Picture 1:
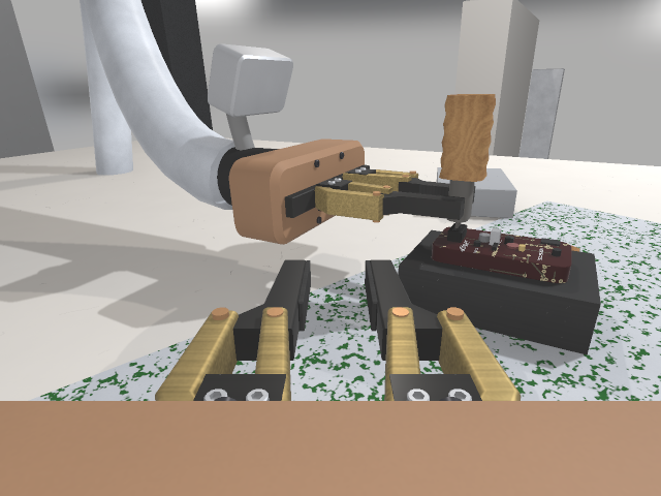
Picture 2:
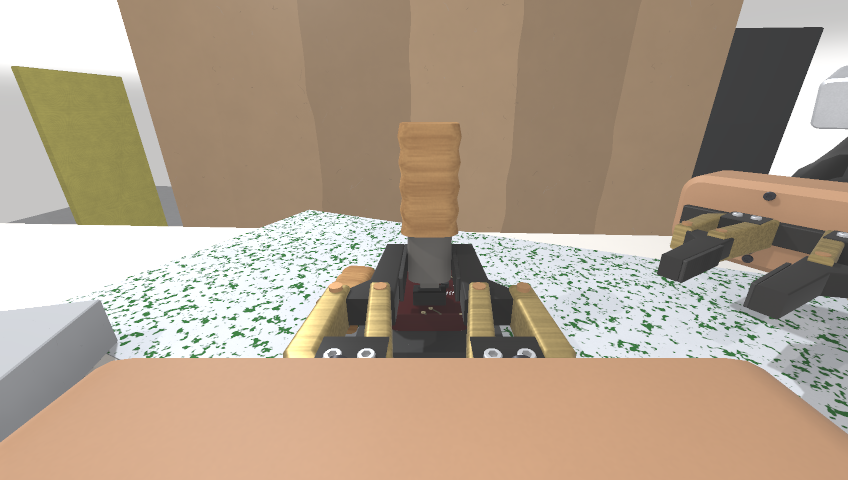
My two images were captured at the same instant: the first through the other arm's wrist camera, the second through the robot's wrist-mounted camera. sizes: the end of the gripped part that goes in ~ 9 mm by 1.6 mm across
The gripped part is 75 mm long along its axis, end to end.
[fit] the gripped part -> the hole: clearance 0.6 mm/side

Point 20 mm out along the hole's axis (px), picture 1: x=461, y=195
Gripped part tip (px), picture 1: x=457, y=226
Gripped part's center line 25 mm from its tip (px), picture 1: x=462, y=185
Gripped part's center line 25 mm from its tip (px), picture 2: x=429, y=238
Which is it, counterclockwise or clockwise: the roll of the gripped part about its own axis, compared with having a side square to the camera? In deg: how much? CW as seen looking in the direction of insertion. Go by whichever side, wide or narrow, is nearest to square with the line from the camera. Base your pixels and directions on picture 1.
Unclear from this view: somewhere between 23.0 degrees clockwise and 9.0 degrees counterclockwise. I'd look again from closer, or from another side.
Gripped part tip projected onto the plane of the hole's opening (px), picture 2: x=429, y=288
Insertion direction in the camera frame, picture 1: [0.02, 0.92, 0.39]
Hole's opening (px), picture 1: x=457, y=227
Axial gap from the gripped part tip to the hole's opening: 0.9 mm
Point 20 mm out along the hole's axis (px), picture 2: x=429, y=250
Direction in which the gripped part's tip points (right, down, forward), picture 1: [0.02, 0.92, 0.39]
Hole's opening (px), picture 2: x=429, y=288
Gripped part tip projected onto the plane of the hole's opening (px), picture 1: x=457, y=227
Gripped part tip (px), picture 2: x=429, y=287
